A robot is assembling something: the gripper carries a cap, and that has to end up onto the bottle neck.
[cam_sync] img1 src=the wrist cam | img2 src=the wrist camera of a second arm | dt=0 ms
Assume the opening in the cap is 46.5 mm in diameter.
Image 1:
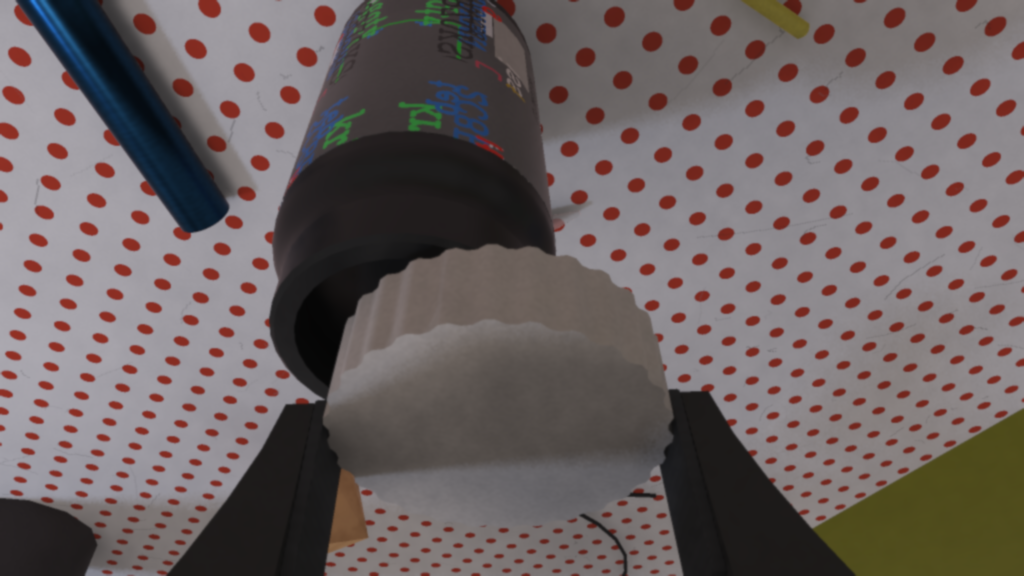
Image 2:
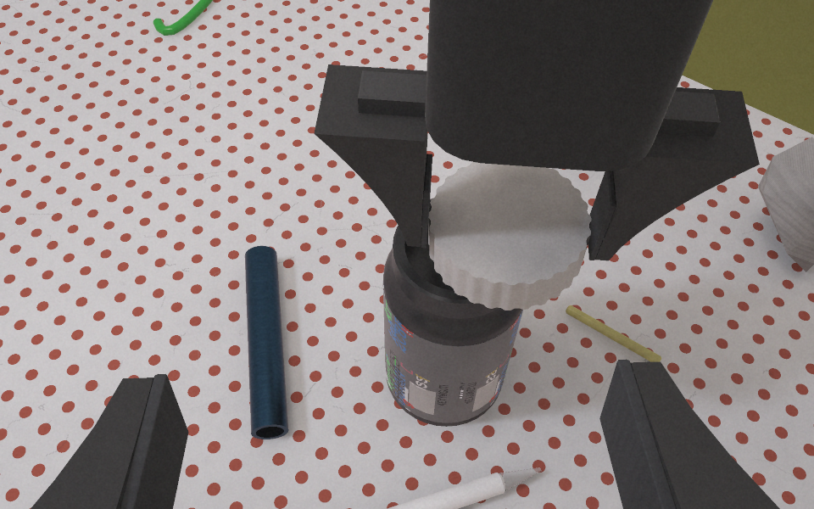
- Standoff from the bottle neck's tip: 4.2 mm
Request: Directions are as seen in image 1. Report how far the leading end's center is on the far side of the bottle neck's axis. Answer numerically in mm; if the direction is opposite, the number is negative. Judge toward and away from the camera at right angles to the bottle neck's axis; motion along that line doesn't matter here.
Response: +0.2
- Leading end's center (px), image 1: (500,366)
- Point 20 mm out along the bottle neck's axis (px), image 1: (399,447)
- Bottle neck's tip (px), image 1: (409,343)
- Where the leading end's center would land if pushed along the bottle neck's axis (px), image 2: (504,251)
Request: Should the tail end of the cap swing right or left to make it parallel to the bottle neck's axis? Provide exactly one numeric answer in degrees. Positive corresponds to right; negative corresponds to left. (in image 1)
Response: +2.4
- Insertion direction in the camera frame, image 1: [-0.04, -0.68, 0.73]
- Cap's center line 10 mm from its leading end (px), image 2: (508,225)
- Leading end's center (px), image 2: (505,244)
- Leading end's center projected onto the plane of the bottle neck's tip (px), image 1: (499,347)
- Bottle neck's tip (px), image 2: (459,244)
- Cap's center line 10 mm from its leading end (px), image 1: (499,416)
